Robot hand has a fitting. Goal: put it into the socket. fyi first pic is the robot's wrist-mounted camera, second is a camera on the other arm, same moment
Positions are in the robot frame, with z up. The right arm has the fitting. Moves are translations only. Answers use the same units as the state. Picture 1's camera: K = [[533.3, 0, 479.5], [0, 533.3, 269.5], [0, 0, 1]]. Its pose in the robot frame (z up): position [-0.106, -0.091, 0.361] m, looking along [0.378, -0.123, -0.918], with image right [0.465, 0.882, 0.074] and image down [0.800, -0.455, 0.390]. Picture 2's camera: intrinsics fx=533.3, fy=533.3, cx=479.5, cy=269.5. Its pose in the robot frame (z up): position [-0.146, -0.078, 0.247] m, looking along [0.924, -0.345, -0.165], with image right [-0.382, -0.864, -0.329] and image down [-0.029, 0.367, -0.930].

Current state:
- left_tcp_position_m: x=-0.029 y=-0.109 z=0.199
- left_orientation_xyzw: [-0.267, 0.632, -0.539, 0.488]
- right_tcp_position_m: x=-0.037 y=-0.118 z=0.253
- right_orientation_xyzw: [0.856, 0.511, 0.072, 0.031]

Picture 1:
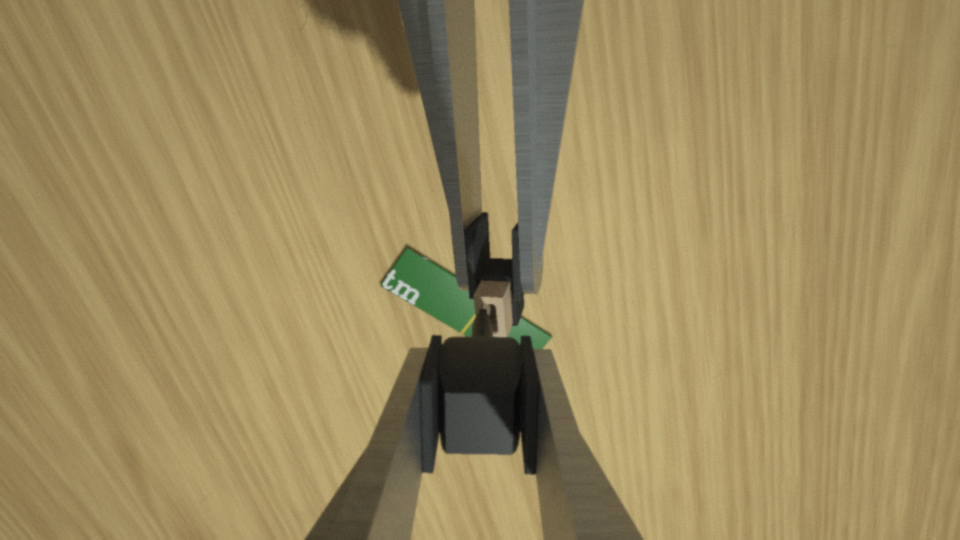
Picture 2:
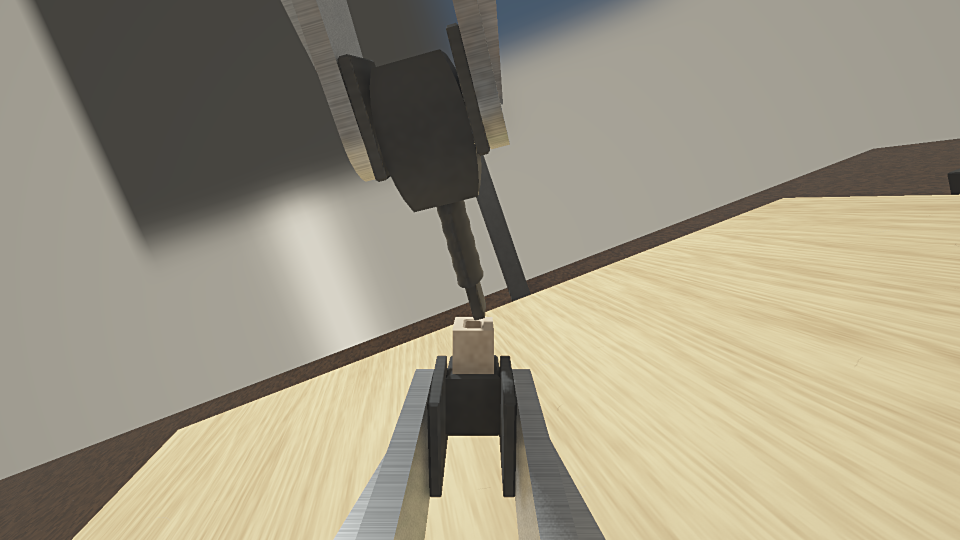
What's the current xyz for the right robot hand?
x=-0.037 y=-0.118 z=0.253
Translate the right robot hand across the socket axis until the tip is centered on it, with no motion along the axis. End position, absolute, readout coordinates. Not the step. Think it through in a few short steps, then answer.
Now at x=-0.037 y=-0.118 z=0.253
Move by x=0.001 y=0.001 z=0.000
x: -0.037 + 0.001 = -0.036
y: -0.118 + 0.001 = -0.117
z: 0.253 + 0.000 = 0.253
Final answer: x=-0.036 y=-0.117 z=0.253
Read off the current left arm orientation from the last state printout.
[-0.267, 0.632, -0.539, 0.488]
